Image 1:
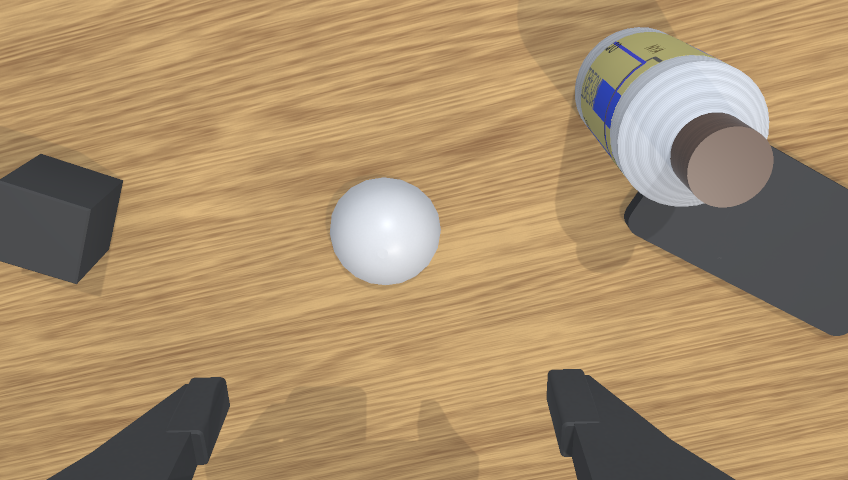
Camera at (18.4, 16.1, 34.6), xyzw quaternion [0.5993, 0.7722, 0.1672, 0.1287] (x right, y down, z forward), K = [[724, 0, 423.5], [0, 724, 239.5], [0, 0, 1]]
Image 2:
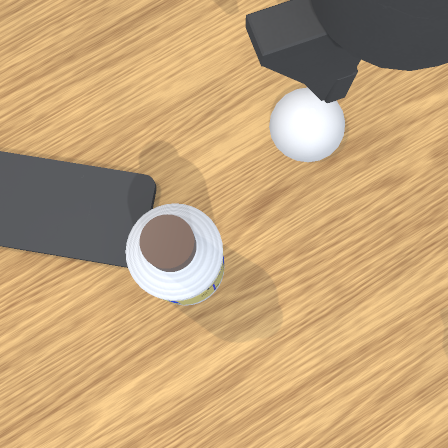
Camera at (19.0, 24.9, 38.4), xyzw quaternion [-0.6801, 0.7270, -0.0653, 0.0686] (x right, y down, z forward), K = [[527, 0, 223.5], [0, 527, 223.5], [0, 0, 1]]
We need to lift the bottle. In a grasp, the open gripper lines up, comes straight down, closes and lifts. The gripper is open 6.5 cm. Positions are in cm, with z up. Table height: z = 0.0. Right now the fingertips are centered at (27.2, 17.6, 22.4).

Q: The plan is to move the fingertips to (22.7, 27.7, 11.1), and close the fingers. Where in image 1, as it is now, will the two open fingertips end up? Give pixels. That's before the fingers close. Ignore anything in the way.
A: (630, 142) and (824, 137)

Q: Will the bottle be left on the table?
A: No.

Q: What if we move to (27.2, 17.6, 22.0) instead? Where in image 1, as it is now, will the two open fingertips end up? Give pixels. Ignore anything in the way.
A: (233, 378) and (544, 371)

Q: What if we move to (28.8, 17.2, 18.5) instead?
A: (243, 348) and (491, 343)
